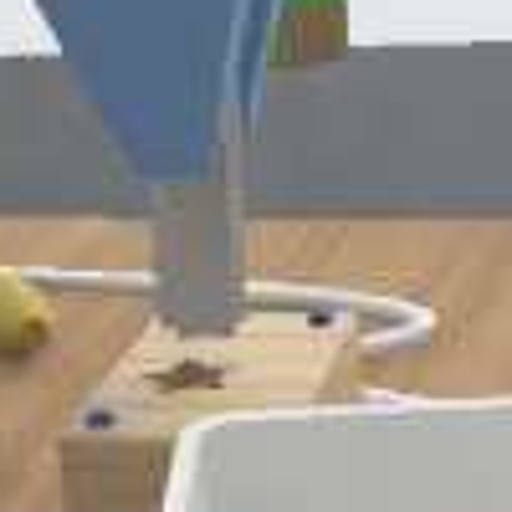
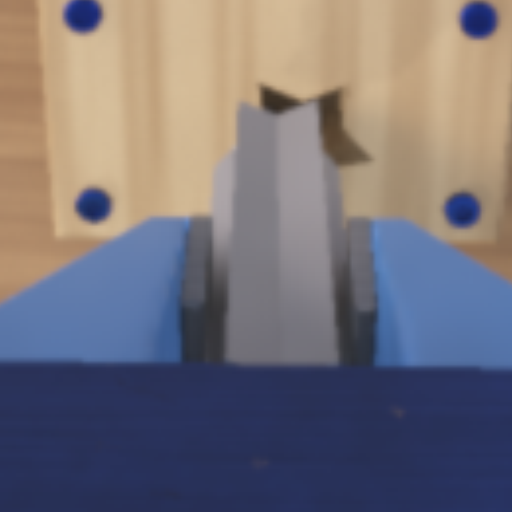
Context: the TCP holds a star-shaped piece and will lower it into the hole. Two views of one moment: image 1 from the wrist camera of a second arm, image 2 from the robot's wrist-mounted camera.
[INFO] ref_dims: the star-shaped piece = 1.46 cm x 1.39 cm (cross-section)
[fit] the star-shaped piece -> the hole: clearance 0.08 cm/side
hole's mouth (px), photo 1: (189, 376)
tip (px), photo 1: (203, 326)
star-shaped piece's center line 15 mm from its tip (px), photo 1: (198, 238)
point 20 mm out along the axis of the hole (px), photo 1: (178, 258)
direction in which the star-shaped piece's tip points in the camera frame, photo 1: [0.07, 0.90, 0.42]
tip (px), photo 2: (276, 149)
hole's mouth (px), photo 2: (302, 139)
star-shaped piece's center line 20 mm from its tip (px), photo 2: (278, 228)
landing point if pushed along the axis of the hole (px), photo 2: (277, 122)
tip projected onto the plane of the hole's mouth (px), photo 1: (207, 369)

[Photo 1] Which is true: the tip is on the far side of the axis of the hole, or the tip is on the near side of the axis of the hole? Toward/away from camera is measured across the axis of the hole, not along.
far side

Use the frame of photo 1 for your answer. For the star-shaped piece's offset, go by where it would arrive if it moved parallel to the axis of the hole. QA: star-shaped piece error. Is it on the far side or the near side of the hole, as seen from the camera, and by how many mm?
Far side, 2.4 mm
